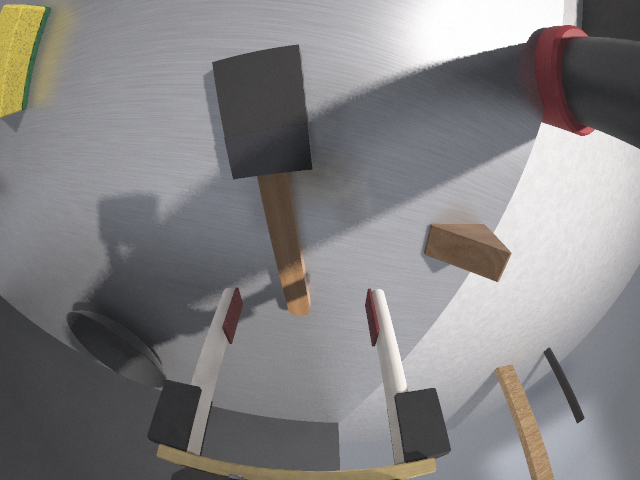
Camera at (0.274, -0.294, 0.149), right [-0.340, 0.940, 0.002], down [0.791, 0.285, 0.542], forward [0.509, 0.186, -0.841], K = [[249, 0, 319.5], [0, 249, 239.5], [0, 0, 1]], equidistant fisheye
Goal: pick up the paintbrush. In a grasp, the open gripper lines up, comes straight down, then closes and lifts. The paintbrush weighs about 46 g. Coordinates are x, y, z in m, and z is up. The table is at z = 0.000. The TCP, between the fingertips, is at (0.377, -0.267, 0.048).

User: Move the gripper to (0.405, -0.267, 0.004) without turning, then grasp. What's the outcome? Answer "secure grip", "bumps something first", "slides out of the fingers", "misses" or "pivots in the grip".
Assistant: secure grip

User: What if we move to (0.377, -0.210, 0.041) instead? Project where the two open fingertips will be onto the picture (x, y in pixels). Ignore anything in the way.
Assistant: (329, 311) and (434, 306)

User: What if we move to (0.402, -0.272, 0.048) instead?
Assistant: (229, 317) and (341, 320)

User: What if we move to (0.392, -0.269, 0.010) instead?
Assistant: (246, 273) and (346, 273)

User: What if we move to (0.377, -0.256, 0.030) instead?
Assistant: (263, 281) and (376, 281)

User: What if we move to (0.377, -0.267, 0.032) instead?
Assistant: (246, 279) and (362, 279)

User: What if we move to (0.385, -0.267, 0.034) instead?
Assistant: (244, 289) and (357, 290)

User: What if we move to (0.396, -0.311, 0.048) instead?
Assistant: (176, 295) and (285, 301)
